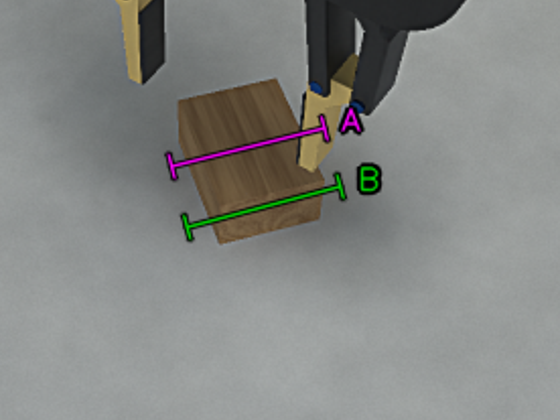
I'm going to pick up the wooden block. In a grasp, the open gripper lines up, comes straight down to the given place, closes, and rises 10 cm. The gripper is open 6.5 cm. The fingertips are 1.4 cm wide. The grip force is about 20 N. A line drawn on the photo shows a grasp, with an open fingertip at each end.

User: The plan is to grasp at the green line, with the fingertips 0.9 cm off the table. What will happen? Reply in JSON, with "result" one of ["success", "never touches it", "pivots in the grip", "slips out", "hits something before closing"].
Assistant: {"result": "success"}
